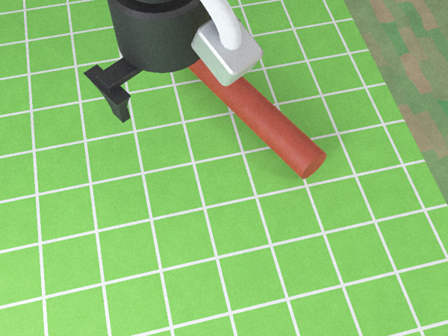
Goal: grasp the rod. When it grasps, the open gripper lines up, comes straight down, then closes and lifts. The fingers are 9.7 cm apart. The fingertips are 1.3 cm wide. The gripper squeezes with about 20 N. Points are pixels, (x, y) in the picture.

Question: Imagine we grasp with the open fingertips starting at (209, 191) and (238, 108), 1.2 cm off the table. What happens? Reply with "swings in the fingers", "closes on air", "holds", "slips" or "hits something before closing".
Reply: hits something before closing
